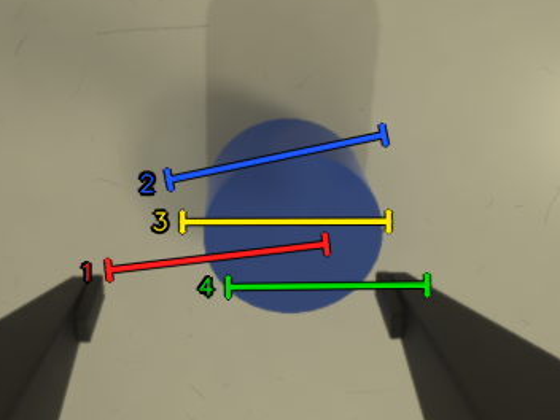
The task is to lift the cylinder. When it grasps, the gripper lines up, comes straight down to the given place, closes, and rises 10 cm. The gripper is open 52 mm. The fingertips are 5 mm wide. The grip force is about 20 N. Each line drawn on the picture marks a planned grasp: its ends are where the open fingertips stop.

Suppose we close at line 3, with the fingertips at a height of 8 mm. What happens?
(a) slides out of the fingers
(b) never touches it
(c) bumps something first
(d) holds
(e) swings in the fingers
d
